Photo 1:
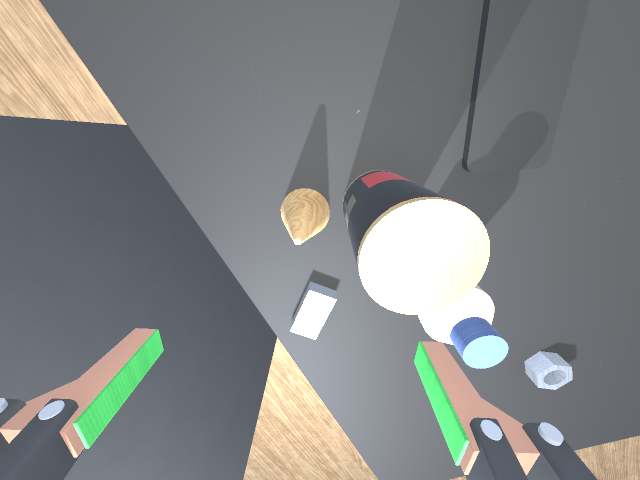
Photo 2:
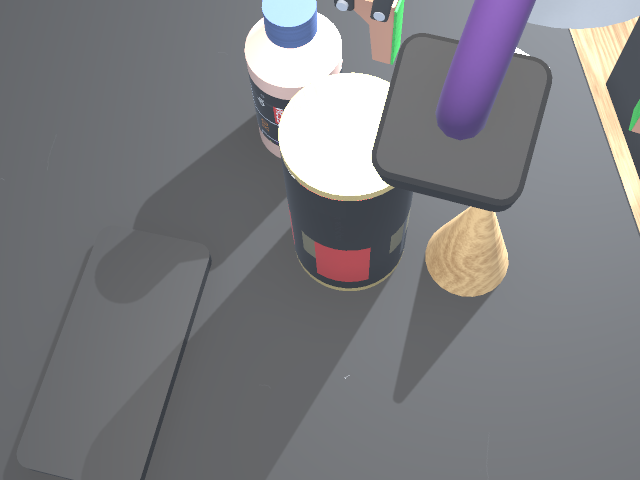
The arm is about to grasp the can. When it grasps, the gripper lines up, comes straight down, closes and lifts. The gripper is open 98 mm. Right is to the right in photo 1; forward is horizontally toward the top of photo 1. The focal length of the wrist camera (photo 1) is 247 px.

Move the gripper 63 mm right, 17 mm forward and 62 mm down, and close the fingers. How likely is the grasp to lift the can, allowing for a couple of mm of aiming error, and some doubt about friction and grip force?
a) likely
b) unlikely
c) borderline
a
